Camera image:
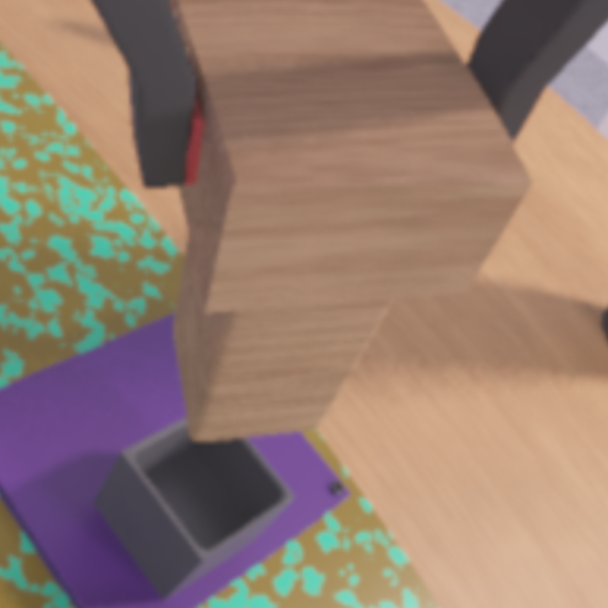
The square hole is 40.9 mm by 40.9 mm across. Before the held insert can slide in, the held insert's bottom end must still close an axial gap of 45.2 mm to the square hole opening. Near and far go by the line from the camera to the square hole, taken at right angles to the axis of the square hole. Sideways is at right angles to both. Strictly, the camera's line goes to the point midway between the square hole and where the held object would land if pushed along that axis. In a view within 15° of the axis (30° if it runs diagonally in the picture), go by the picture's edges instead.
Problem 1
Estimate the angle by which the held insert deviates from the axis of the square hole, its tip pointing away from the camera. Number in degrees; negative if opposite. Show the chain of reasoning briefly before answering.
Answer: Tip at (245, 376)
50 mm back along its center line: (279, 277)
If it were straight, that would be at (319, 258)
The difference has a component of 31.7 px closer to the camera
At about 2.41 px/mm, that's 31.7 / 2.41 = 13.2 mm
Its upper end leans asin(13.2 / 50) = 15° that way, so its tip points farther from the camera
Final answer: 15
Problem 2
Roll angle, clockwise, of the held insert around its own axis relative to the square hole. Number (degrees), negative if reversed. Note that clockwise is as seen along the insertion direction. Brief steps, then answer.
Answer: Across its tip, its midline runs from (183, 381) to (304, 370)
Matched to the square hole, that would run from (196, 409) to (290, 344)
So it's rolled about 30° clockwise
Final answer: 30
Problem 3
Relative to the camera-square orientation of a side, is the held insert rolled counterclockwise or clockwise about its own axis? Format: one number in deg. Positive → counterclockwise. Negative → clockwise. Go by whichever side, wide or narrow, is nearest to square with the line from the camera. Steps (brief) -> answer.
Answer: Across its tip, its midline runs from (183, 381) to (304, 370)
Square to the camera, that would run from (186, 354) to (303, 398)
So it's rolled about 29° counterclockwise
Final answer: 29
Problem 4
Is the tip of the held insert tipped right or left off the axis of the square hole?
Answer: Right
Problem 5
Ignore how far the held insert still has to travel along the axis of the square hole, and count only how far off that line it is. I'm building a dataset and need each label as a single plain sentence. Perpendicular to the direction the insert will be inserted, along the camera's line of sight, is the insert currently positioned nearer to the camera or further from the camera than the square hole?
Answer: It is positioned further from the camera.
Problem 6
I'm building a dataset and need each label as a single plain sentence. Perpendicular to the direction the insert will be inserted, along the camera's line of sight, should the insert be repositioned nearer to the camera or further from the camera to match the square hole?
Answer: It should be repositioned nearer to the camera.
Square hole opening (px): (211, 475)
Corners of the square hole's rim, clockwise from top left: (130, 453), (216, 407), (287, 495), (204, 552)
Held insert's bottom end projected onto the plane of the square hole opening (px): (192, 454)
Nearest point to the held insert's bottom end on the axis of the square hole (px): (267, 399)
